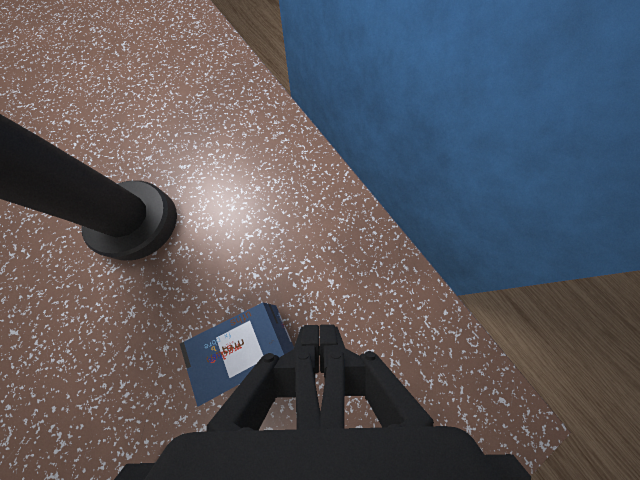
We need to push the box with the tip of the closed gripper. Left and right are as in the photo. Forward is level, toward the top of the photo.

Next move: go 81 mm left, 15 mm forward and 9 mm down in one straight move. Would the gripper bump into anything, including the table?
No
